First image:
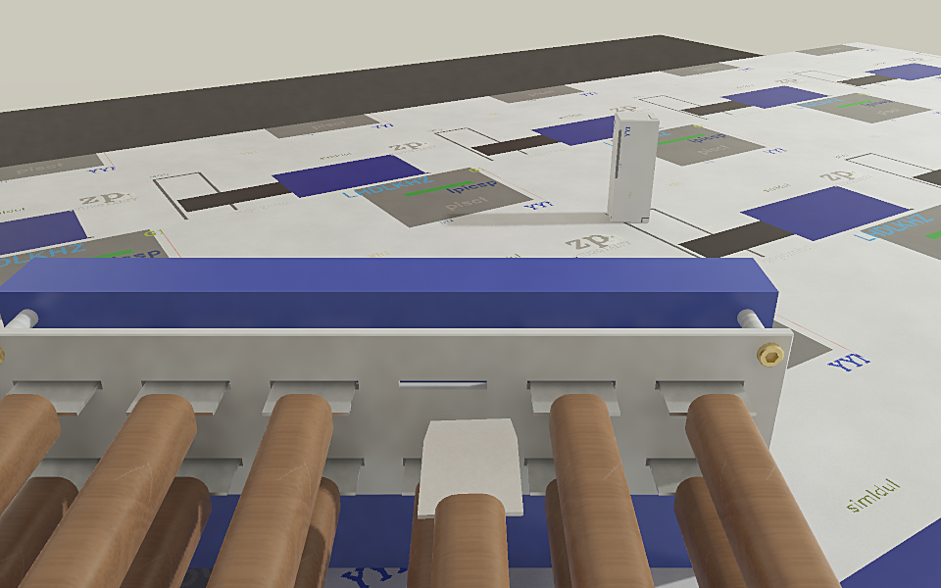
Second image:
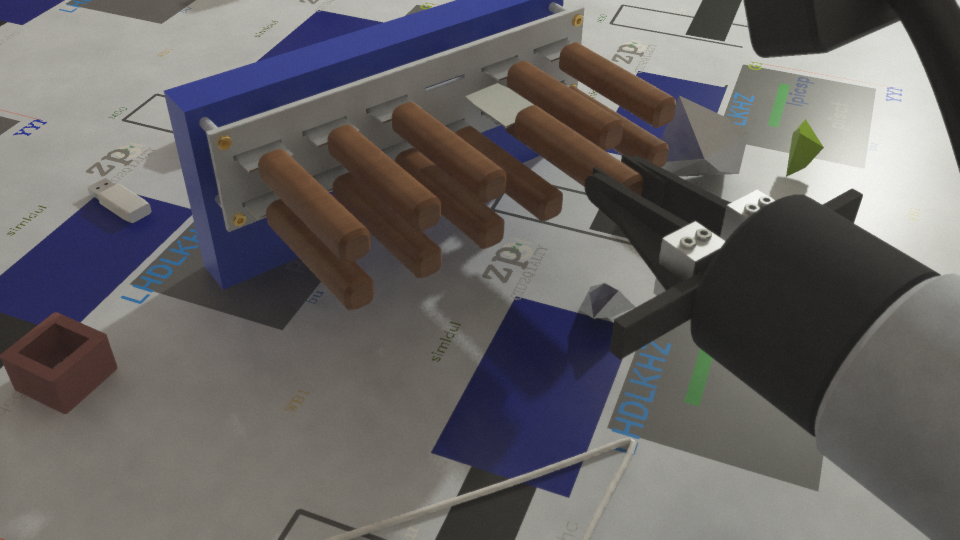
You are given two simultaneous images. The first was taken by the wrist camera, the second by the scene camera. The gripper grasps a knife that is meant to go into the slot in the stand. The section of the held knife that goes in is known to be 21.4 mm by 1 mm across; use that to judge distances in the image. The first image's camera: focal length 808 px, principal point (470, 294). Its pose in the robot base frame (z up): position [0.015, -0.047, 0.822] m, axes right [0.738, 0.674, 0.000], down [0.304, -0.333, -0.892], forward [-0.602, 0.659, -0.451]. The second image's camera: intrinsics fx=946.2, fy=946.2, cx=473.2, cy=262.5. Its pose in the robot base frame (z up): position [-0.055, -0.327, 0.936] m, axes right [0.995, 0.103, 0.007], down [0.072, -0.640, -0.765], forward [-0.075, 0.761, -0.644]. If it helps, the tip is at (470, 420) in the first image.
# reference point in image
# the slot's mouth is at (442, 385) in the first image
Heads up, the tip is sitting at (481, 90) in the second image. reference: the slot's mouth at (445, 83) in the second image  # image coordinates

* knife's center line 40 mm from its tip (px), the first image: (470, 542)
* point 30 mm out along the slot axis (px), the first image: (438, 457)
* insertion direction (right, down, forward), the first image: [0.00, -0.45, 0.89]
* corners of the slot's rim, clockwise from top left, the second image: (425, 87), (464, 73), (464, 78), (425, 92)
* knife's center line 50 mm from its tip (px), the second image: (548, 136)
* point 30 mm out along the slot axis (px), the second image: (482, 109)
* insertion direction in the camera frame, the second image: [-0.59, -0.52, 0.61]
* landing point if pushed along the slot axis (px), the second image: (457, 73)
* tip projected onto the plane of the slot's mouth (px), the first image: (470, 375)
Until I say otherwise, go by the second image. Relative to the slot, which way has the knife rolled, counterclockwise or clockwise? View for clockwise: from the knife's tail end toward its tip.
counterclockwise
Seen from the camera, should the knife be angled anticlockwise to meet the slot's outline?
No
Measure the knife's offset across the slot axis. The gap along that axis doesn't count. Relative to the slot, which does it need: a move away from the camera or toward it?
toward
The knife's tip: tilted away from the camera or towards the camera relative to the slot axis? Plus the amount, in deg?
0°
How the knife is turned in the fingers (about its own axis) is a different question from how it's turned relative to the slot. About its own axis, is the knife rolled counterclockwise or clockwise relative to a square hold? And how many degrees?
counterclockwise, 2°
